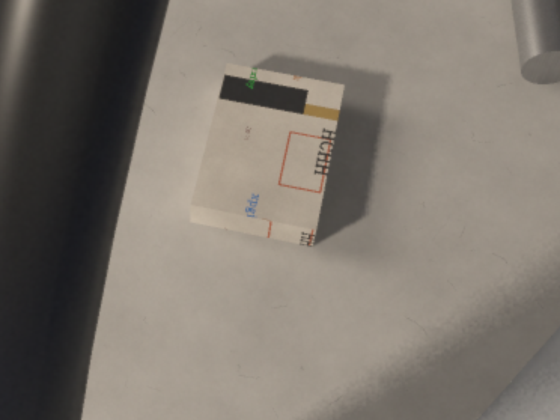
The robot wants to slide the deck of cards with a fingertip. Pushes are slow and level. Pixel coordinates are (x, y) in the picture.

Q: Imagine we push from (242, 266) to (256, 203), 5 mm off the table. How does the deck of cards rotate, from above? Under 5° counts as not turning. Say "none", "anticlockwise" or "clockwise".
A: none
